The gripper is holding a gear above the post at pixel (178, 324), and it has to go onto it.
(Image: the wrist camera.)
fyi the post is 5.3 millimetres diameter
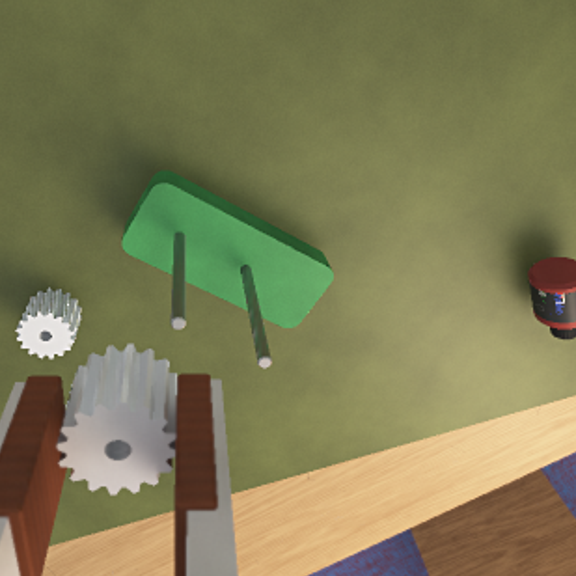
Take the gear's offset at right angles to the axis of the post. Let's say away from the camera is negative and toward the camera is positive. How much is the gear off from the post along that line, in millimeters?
+9.7 mm

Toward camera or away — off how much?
9.7 mm toward the camera.

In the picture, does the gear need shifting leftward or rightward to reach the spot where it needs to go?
It needs shifting rightward.

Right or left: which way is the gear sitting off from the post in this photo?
left

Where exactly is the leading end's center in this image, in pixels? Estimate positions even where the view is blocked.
(126, 387)

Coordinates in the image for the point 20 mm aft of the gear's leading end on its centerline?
(118, 445)

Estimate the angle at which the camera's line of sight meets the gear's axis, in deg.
40°

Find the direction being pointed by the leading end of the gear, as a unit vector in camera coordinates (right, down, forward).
[-0.08, -0.38, 0.92]

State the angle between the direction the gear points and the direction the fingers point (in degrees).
3°

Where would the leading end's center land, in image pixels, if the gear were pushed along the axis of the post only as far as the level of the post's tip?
(138, 298)
